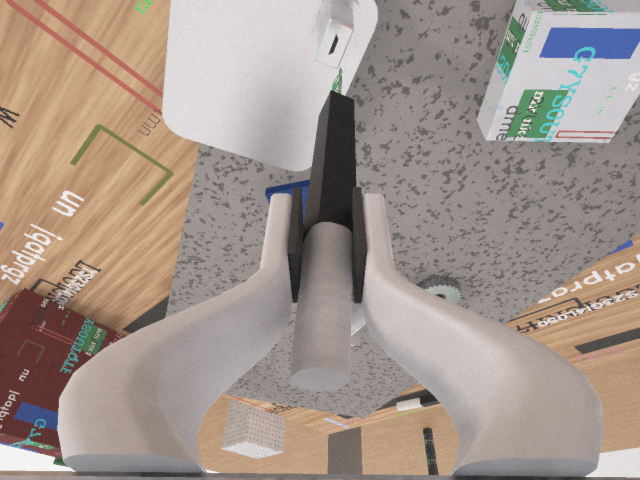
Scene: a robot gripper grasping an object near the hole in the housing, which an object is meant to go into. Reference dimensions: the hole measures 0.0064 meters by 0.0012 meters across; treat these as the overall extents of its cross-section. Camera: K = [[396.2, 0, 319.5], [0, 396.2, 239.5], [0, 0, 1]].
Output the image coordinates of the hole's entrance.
(334, 45)

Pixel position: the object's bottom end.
(338, 76)

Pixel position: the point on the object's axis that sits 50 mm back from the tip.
(329, 221)

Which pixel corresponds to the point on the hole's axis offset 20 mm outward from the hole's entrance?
(333, 78)

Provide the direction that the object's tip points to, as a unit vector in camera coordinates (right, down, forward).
[0.06, -0.78, 0.62]

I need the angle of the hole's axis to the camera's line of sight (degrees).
21.8°

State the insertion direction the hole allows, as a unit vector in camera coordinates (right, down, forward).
[0.03, -0.74, 0.67]

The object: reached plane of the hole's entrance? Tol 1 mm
no

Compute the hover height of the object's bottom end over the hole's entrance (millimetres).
17.9 mm

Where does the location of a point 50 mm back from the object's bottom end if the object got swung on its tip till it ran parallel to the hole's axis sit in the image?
(337, 209)

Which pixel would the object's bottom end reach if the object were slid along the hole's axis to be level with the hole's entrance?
(338, 47)

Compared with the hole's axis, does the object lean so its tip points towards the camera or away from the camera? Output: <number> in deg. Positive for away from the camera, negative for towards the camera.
-3.7

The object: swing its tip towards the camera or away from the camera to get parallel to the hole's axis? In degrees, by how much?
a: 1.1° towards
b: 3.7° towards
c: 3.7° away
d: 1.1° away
c

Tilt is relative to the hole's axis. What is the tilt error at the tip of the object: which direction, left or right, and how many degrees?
Right, 1.6°

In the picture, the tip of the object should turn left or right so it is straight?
left
